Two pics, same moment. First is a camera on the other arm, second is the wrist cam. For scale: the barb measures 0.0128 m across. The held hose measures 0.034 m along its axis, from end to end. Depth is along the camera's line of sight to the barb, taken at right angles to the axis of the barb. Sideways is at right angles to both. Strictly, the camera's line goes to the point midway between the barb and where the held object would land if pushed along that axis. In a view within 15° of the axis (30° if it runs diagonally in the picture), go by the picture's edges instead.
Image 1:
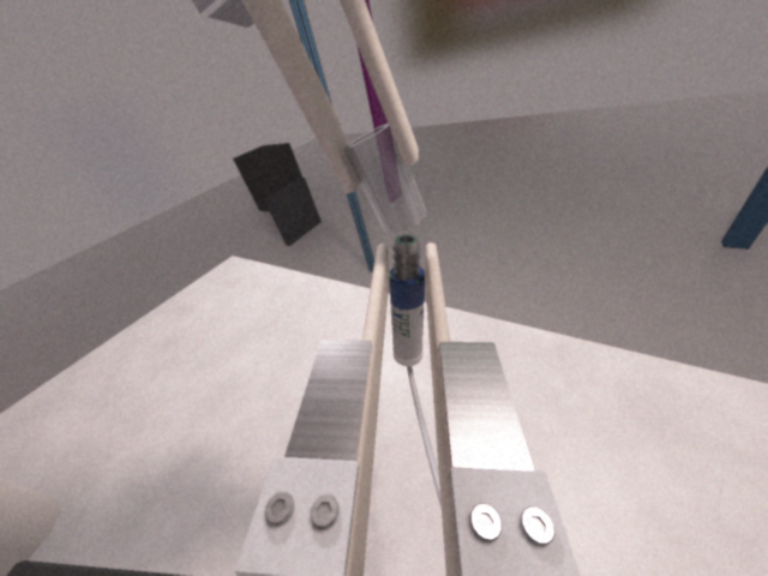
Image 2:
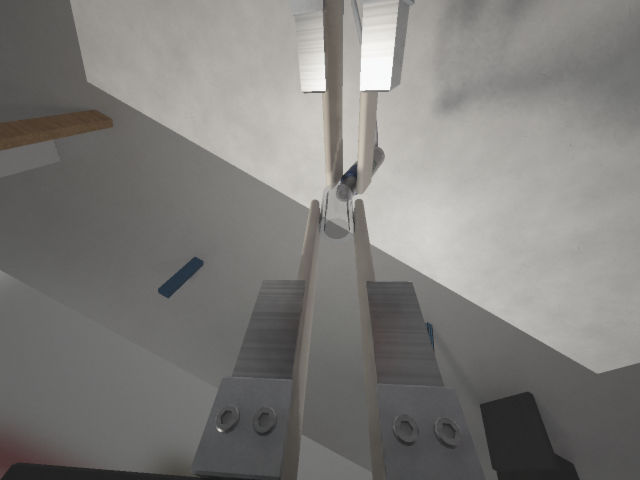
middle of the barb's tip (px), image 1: (406, 239)
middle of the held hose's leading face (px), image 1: (405, 221)
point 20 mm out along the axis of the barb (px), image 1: (406, 194)
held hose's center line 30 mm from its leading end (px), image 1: (372, 146)
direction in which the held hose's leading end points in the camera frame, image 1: [0.42, 0.75, 0.51]
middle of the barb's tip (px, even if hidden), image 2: (342, 195)
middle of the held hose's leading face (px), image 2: (337, 196)
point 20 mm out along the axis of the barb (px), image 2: (330, 209)
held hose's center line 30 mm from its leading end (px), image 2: (336, 224)
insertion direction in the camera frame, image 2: [0.43, -0.57, 0.70]
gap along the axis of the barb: 10.5 mm
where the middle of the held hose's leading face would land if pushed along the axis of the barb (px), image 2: (343, 189)
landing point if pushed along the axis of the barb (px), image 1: (405, 244)
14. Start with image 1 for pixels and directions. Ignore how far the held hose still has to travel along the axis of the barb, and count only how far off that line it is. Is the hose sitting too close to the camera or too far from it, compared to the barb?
Too close
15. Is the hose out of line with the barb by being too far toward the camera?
Yes
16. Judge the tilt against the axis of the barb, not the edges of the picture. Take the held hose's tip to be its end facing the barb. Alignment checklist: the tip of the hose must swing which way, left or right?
left
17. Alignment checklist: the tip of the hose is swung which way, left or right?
right
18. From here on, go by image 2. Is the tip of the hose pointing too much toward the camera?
No
